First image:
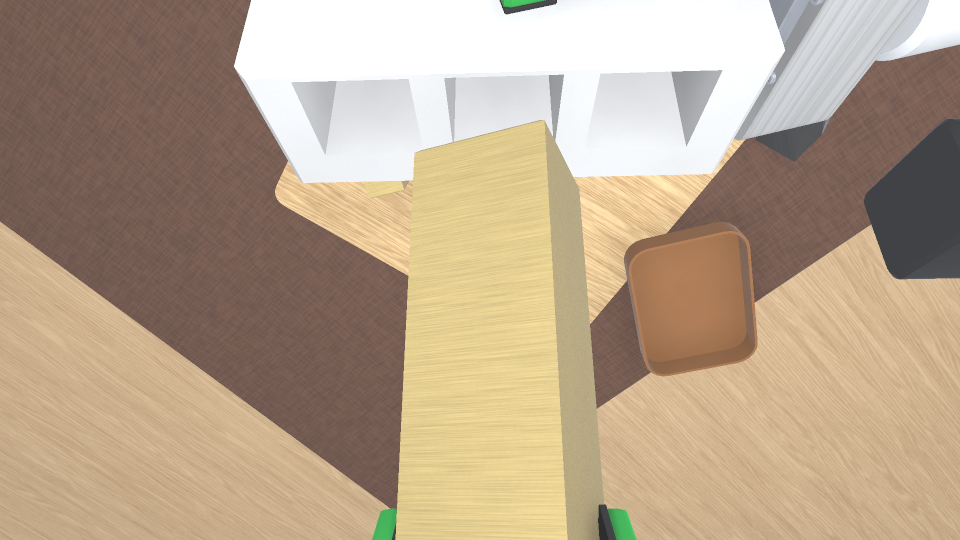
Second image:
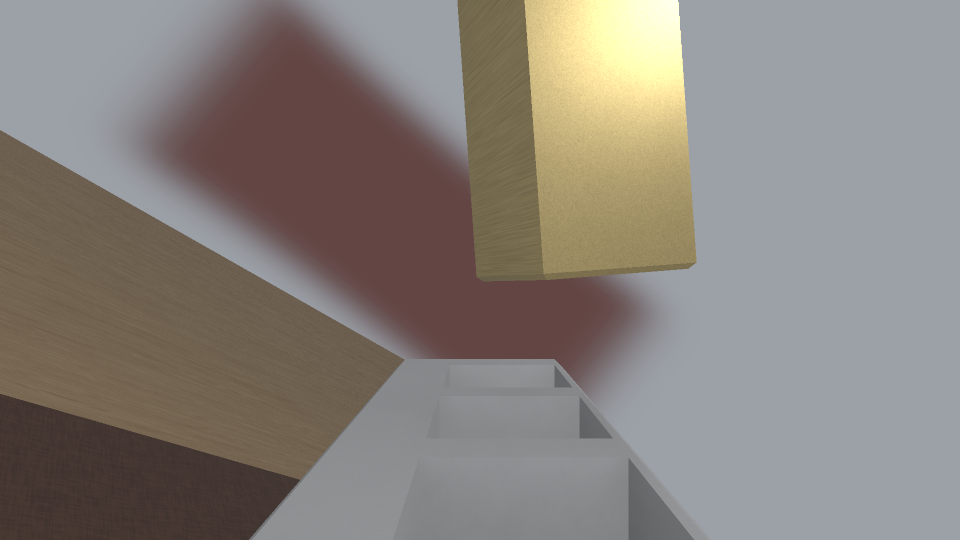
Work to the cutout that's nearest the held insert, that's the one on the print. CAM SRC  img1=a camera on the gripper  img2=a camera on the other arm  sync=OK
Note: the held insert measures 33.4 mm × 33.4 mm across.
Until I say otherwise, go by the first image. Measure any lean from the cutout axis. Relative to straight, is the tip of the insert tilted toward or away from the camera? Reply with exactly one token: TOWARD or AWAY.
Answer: TOWARD
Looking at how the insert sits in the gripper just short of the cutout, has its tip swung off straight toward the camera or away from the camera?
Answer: Its tip has swung 4° toward the camera.
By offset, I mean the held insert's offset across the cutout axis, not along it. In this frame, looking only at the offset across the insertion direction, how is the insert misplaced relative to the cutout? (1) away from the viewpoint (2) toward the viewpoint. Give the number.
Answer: 2
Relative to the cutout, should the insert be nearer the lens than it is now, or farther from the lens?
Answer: Farther
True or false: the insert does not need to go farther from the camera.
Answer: False
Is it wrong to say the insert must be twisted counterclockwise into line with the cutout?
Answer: Yes
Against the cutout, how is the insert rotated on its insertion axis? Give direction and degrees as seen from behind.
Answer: Anticlockwise 21°
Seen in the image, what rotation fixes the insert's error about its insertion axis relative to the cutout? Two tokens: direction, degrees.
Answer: clockwise 21
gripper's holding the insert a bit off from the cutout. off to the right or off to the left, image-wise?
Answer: to the left
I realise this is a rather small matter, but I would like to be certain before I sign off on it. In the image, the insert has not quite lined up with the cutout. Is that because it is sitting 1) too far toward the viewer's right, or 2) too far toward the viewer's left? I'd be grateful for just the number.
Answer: 2
